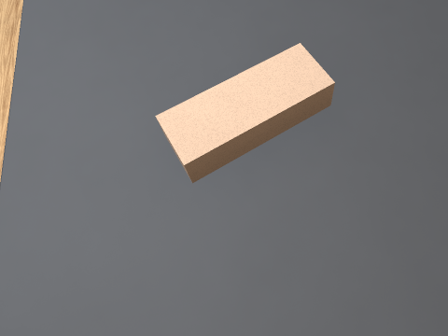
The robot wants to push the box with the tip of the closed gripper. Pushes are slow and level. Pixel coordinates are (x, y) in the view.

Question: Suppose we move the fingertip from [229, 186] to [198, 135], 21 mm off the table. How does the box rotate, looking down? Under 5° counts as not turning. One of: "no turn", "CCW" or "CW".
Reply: CW
